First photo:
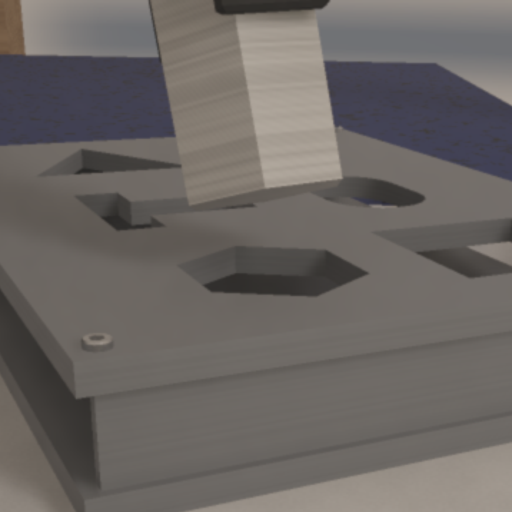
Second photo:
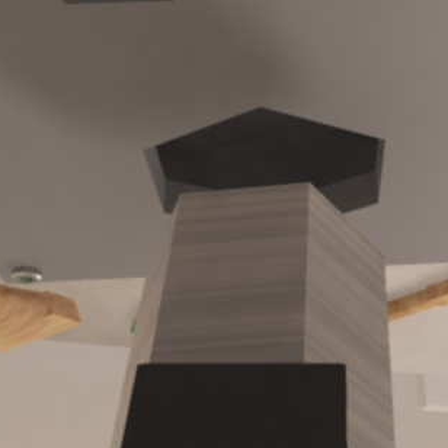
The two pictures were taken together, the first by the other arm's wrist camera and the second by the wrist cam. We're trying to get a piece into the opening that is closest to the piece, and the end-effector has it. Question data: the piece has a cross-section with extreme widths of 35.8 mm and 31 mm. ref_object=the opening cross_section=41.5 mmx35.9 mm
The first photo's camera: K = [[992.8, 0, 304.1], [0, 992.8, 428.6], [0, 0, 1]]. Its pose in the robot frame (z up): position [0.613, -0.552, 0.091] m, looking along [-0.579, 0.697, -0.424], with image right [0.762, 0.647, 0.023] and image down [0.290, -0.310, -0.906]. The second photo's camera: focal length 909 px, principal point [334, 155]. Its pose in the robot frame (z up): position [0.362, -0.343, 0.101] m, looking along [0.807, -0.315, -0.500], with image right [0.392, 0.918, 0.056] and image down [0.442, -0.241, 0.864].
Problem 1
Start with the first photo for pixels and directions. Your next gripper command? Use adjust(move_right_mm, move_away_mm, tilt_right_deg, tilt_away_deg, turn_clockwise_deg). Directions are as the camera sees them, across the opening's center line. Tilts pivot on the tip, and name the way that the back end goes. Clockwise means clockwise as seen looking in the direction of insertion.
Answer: adjust(1.5, -1.2, 11, -16, -23)

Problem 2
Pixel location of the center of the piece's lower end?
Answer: [266, 195]

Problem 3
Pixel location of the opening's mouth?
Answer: [272, 269]

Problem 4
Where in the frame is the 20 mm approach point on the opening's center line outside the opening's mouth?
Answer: [273, 174]

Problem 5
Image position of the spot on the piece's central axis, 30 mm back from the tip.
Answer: [239, 46]

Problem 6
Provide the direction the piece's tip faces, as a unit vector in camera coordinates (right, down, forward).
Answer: [0.17, 0.97, 0.16]

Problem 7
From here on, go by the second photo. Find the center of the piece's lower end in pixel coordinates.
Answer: [263, 264]

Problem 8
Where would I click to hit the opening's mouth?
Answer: [268, 178]

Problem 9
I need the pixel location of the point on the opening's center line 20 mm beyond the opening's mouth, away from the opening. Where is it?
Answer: [271, 297]

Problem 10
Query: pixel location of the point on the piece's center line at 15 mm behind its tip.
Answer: [257, 346]

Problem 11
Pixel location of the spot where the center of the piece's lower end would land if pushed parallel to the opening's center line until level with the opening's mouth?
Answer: [262, 173]

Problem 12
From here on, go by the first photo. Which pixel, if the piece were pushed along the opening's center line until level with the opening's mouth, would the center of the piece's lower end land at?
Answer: [265, 267]
